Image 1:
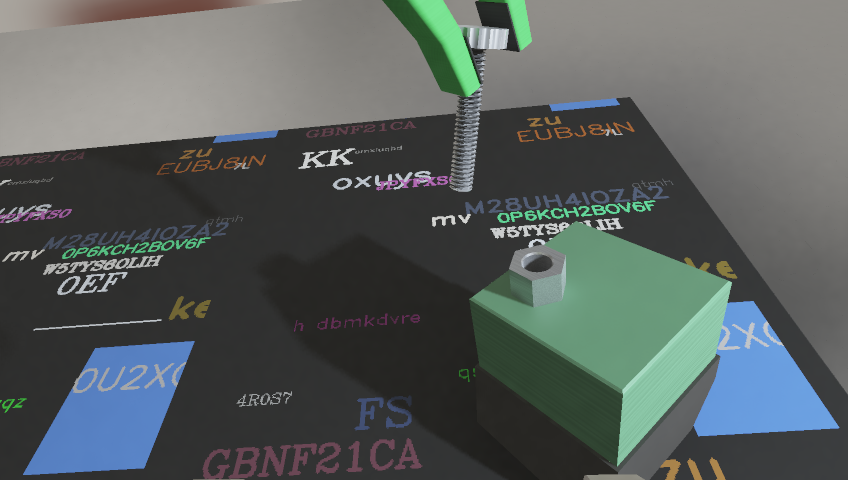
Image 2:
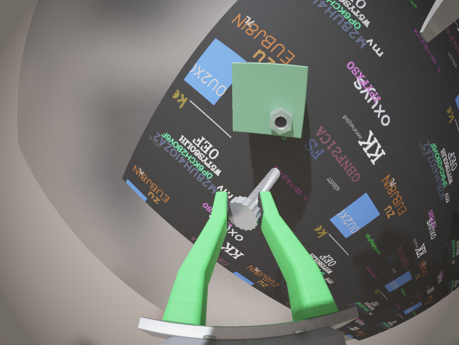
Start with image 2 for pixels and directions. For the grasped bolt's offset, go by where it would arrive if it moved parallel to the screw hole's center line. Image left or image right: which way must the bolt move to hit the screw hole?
Image right

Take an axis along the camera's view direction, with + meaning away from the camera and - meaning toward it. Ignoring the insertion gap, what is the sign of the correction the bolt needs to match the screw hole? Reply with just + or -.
-

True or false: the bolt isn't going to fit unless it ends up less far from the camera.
True

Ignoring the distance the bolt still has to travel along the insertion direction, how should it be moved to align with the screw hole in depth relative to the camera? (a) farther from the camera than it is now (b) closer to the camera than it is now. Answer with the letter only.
b

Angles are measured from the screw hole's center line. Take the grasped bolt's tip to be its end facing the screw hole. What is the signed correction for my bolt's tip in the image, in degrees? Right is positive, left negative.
-17°

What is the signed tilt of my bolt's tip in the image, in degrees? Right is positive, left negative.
17°

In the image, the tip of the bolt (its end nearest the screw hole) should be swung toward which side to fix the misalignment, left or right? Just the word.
left
